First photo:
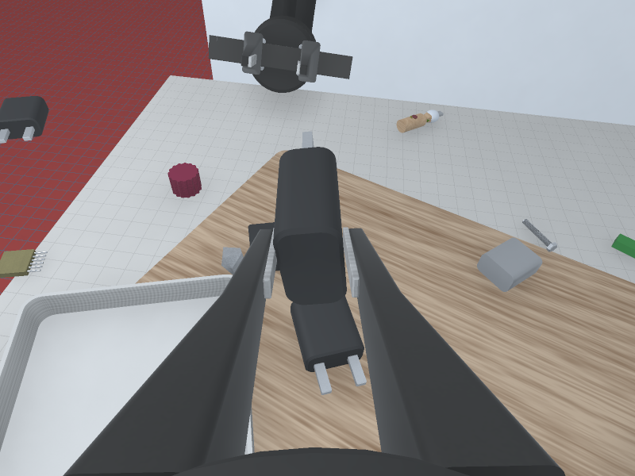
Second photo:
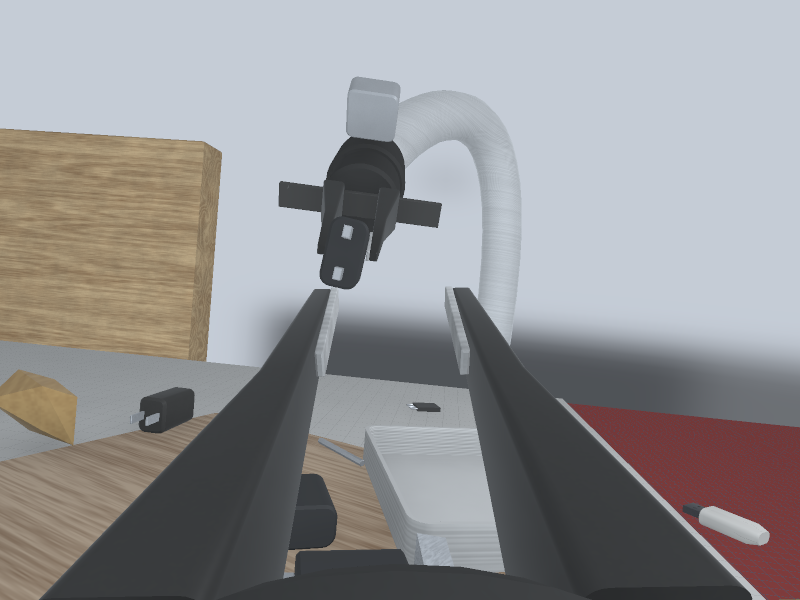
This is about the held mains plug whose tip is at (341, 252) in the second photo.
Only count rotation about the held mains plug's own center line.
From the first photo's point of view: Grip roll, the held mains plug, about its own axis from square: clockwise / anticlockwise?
anticlockwise
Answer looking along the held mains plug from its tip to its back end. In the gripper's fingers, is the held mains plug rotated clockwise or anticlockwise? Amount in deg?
clockwise, 5.9°
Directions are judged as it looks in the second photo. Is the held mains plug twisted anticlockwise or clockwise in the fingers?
clockwise
